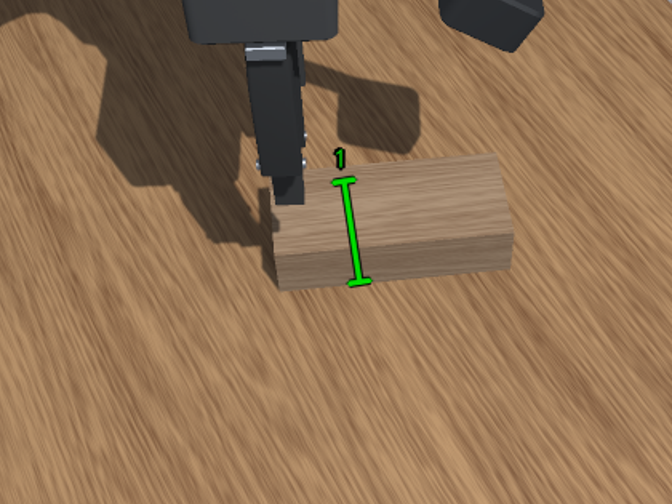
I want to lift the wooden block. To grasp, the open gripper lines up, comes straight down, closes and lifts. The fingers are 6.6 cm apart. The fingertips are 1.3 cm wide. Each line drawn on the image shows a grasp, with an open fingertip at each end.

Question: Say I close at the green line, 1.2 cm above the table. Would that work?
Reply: Yes.
